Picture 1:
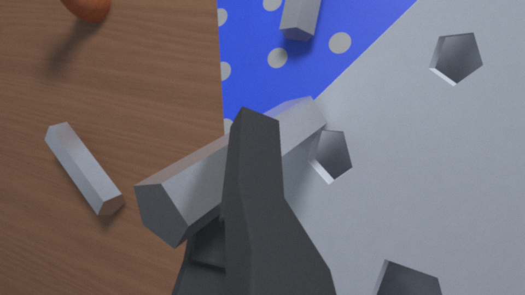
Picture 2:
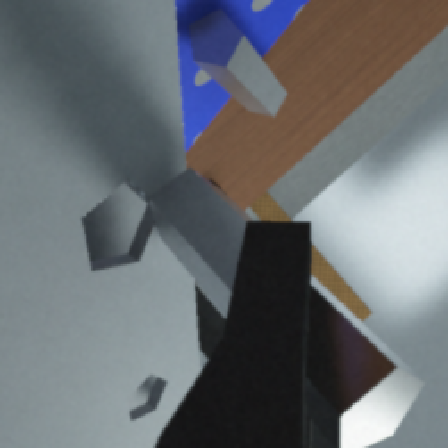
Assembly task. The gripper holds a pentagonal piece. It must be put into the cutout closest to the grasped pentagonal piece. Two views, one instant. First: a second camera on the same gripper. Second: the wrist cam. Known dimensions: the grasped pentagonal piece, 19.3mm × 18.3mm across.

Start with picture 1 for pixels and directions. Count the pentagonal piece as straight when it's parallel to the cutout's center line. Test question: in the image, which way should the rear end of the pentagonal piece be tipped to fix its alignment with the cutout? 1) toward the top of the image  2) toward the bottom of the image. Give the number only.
1
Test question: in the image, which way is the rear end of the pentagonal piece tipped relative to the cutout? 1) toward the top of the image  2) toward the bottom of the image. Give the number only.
2
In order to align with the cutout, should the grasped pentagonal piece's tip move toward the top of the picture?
no
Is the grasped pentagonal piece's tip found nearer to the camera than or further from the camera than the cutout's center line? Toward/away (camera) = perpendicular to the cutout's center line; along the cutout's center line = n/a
further
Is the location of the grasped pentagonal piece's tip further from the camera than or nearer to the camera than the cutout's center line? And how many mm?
further, 7.1 mm
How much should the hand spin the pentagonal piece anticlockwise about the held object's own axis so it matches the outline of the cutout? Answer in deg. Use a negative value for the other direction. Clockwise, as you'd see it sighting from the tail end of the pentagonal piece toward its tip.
-9
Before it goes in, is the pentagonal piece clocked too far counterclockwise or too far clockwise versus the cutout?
counterclockwise
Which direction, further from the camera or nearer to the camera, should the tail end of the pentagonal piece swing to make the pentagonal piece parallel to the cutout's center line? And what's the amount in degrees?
further, 10°
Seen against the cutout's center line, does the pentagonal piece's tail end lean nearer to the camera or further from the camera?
nearer
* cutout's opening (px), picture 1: [328, 154]
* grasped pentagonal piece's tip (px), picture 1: [303, 118]
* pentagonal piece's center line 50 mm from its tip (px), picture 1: [221, 173]
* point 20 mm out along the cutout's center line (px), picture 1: [291, 162]
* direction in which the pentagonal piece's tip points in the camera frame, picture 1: [0.56, -0.38, 0.73]
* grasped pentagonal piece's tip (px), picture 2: [185, 205]
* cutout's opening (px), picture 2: [121, 228]
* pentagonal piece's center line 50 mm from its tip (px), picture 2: [300, 327]
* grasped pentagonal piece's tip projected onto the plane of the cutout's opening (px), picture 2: [177, 201]
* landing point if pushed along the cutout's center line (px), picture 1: [308, 118]
